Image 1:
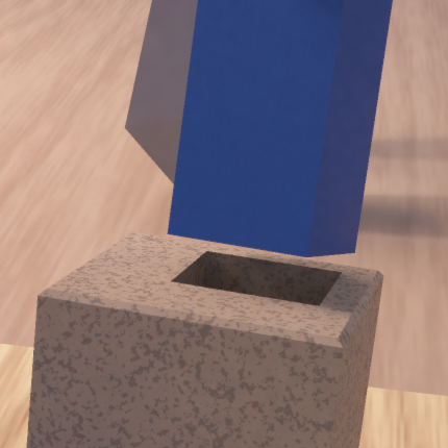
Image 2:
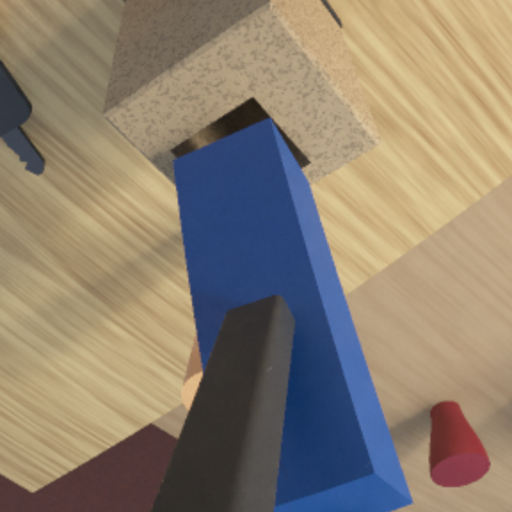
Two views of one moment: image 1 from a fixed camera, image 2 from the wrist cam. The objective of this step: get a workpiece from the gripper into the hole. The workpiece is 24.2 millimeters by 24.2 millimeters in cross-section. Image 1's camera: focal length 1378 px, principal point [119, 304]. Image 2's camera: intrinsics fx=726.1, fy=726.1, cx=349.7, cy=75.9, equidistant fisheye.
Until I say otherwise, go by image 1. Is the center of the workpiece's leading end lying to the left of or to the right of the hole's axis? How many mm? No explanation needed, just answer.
0.0 mm
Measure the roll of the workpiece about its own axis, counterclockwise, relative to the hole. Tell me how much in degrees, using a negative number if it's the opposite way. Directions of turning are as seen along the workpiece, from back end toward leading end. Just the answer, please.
-11.1
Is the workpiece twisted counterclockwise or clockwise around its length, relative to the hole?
Clockwise
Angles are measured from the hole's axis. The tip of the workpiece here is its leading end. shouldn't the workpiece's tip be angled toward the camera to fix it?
no
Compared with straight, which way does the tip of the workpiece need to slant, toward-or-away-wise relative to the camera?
Away from the camera
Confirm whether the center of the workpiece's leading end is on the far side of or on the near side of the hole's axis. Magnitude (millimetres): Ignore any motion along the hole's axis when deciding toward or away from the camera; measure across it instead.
0.0 mm
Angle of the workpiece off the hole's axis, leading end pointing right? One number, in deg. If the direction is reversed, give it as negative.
-1.2
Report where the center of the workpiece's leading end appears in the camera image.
[263, 243]
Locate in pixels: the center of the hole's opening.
[259, 276]
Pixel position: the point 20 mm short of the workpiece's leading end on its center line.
[280, 123]
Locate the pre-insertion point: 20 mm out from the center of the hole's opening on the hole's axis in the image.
[273, 159]
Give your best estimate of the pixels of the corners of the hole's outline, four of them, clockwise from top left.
[170, 281], [206, 250], [342, 272], [319, 306]
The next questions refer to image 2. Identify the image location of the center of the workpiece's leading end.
[243, 171]
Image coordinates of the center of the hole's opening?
[241, 156]
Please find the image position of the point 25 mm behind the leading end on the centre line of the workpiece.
[262, 255]
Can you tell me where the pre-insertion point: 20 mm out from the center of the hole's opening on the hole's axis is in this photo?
[247, 212]
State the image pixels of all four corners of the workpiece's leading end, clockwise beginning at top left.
[172, 160], [270, 117], [308, 181], [219, 219]
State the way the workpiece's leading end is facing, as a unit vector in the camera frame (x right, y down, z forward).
[-0.26, -0.61, 0.75]
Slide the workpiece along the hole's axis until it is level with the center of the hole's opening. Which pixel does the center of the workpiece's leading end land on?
[241, 156]
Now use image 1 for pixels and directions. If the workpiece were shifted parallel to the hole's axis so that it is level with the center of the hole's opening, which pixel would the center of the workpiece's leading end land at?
[259, 276]
